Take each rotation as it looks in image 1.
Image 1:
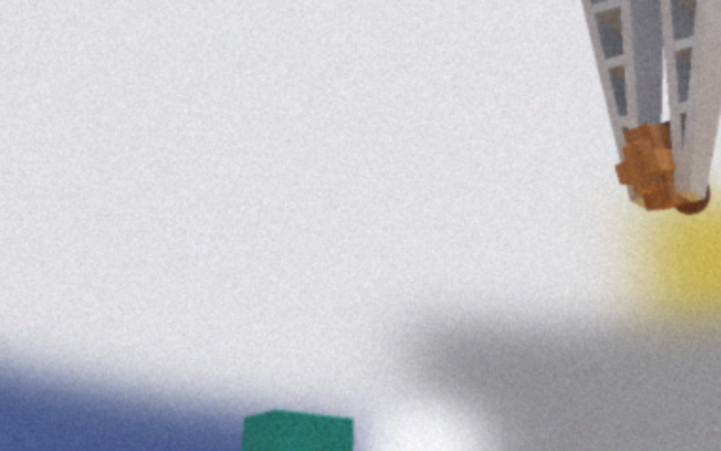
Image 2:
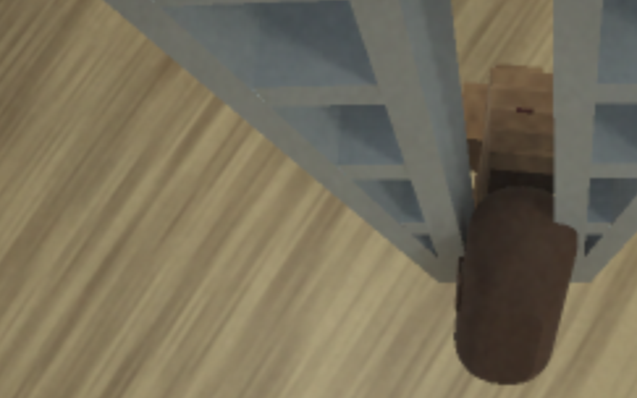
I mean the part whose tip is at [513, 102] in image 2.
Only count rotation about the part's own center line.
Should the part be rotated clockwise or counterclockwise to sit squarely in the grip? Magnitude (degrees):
8.3° clockwise

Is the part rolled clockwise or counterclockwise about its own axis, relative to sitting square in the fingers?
counterclockwise

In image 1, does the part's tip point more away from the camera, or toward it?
toward
